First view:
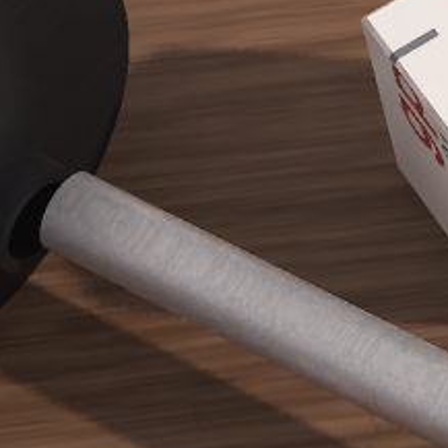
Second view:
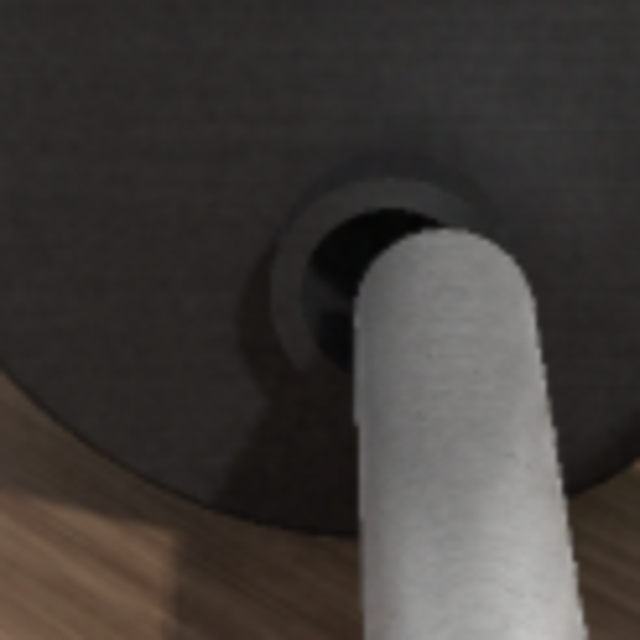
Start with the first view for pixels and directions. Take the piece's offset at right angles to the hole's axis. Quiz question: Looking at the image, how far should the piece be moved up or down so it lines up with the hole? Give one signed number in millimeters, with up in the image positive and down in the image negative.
-2.8 mm
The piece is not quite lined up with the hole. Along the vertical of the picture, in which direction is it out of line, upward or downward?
Upward
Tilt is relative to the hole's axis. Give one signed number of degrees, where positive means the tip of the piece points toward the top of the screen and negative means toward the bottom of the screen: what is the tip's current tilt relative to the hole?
-3
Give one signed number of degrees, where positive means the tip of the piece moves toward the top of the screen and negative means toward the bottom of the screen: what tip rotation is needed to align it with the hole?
3
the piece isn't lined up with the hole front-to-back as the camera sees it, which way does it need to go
forward, toward the camera
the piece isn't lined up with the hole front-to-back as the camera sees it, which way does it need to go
forward, toward the camera
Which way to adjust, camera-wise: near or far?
Near.
